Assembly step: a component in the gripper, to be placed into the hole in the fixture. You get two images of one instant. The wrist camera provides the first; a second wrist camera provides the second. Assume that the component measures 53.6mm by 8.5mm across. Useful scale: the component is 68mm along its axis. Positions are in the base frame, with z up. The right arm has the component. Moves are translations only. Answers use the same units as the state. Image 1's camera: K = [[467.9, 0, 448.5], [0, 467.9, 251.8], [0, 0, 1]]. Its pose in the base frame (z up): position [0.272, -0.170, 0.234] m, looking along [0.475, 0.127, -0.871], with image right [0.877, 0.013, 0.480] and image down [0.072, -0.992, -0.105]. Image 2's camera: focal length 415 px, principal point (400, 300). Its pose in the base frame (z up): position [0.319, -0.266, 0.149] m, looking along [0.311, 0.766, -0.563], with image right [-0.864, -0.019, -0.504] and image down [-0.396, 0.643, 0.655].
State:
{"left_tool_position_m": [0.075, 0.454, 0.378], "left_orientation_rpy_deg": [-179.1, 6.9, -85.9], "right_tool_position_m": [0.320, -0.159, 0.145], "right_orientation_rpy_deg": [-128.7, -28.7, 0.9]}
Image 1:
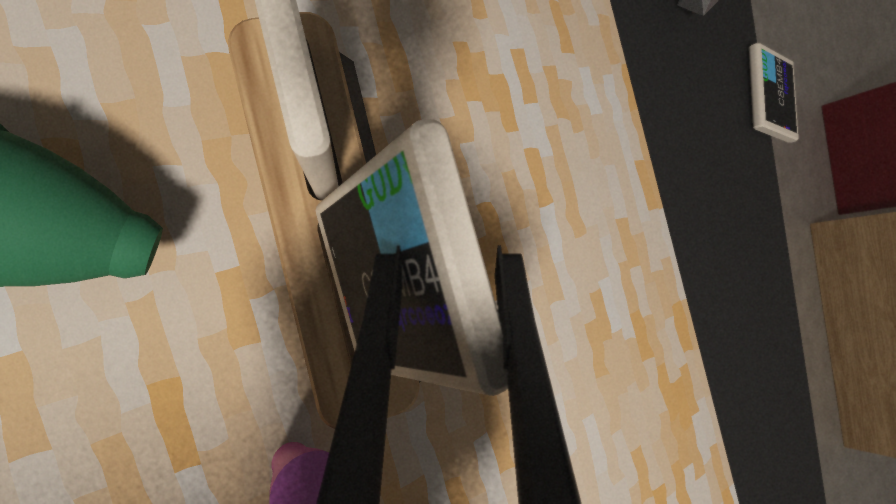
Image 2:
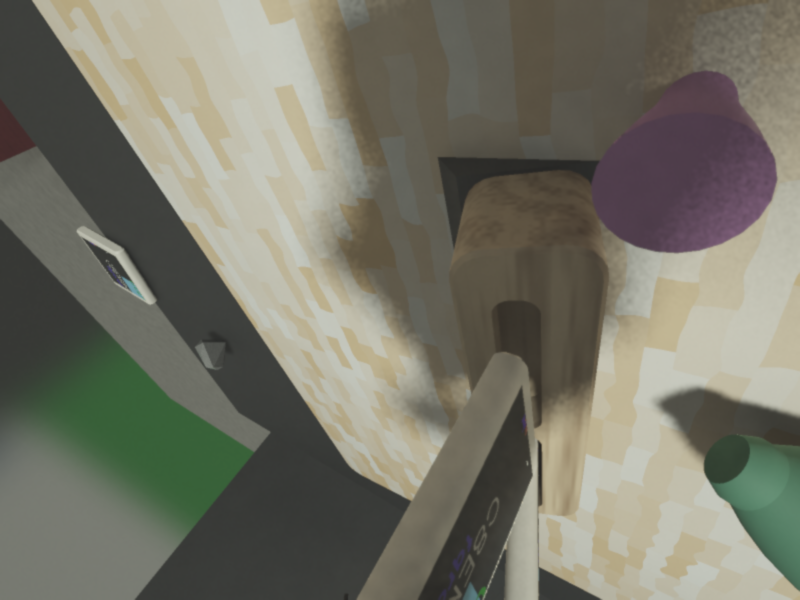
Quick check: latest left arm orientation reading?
[-179.1, 6.9, -85.9]

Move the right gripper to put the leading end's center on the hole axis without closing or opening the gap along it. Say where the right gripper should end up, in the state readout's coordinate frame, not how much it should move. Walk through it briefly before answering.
Now at [0.320, -0.159, 0.145]
Move by [0.001, -0.004, 0.000]
x: 0.320 + 0.001 = 0.321
y: -0.159 - 0.004 = -0.163
z: 0.145 + 0.000 = 0.145
Final answer: [0.321, -0.163, 0.145]

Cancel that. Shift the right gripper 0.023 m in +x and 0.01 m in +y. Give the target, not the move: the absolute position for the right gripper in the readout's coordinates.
[0.343, -0.149, 0.145]
